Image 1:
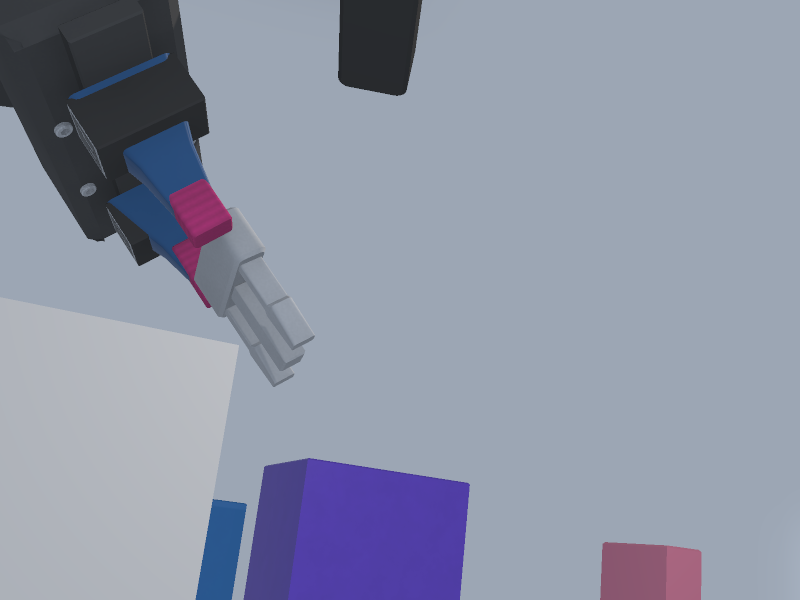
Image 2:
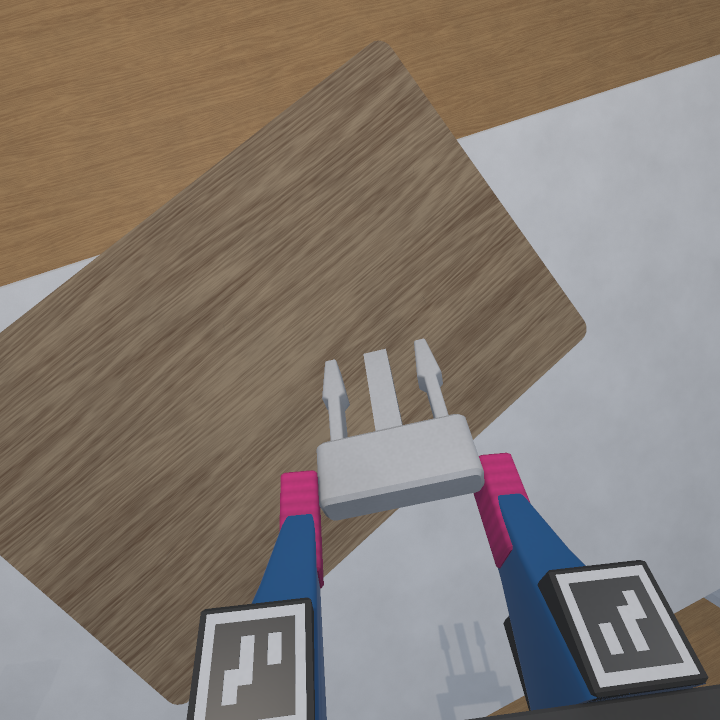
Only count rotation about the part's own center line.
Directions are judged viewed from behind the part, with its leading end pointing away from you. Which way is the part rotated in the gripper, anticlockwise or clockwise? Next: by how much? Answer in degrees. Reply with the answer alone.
13° anticlockwise

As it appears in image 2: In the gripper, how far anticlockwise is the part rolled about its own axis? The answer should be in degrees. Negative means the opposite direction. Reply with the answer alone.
13

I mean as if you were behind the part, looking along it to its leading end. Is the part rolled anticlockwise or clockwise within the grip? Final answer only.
anticlockwise

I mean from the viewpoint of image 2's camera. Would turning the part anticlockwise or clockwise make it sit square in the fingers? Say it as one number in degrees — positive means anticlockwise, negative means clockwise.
-13
